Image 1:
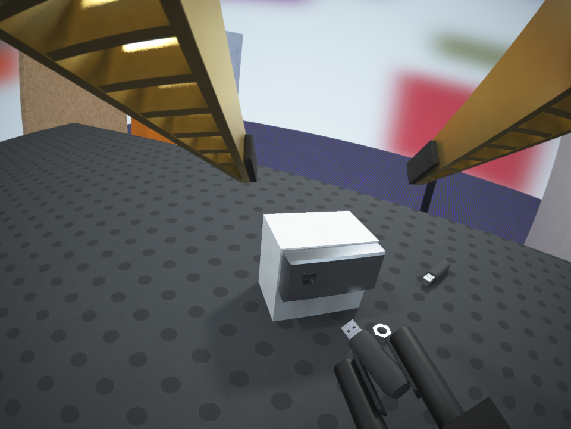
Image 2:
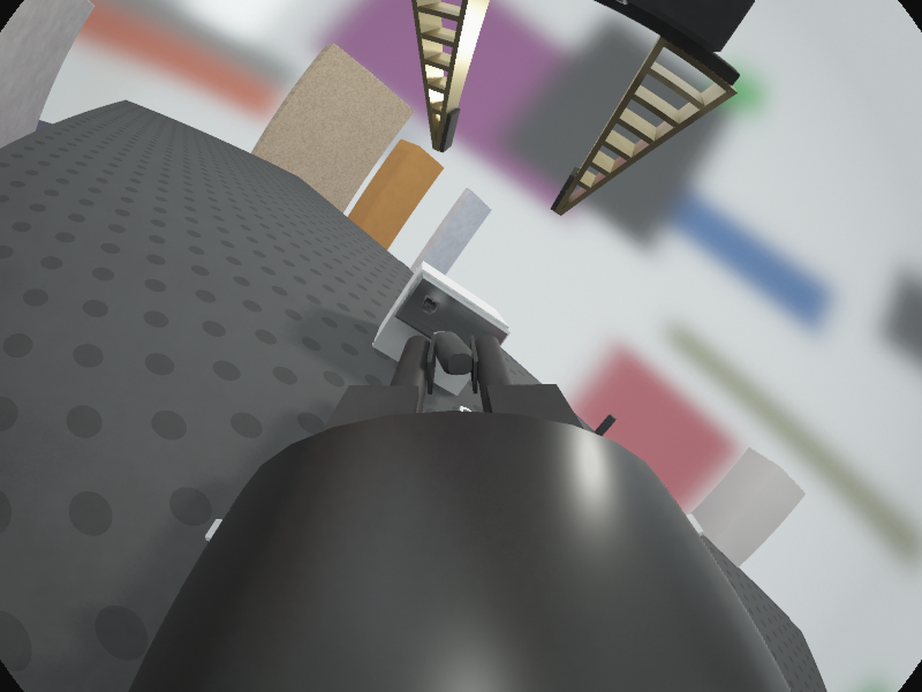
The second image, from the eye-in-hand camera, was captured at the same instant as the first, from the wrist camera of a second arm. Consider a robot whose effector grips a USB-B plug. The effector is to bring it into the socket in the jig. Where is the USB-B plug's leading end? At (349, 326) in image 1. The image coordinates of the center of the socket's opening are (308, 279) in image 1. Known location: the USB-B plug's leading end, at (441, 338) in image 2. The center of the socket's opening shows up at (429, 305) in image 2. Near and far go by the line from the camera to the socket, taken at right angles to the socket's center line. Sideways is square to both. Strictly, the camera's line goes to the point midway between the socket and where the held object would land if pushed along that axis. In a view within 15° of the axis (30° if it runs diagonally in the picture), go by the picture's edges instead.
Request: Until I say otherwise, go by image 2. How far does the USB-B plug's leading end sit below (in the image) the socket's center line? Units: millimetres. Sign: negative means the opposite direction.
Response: 8
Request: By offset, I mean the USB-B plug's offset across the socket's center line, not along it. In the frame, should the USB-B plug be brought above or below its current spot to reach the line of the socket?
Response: Above
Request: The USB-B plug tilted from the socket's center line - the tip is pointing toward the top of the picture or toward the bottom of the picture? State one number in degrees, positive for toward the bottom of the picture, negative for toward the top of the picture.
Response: 8
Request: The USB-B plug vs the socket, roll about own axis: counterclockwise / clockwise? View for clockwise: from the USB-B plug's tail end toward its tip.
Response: counterclockwise
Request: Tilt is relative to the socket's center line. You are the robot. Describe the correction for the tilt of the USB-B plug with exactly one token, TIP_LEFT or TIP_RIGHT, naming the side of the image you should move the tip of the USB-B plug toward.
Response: TIP_RIGHT
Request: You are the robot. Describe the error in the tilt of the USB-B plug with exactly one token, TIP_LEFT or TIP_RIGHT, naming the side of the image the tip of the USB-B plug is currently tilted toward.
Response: TIP_LEFT
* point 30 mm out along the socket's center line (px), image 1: (327, 311)
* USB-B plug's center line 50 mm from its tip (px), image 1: (398, 388)
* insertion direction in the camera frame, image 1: [-0.28, -0.45, 0.85]
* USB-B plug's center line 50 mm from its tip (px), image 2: (459, 362)
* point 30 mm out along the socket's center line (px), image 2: (429, 318)
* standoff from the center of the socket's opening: 42 mm
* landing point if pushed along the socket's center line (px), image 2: (438, 317)
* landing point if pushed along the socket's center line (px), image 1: (321, 281)
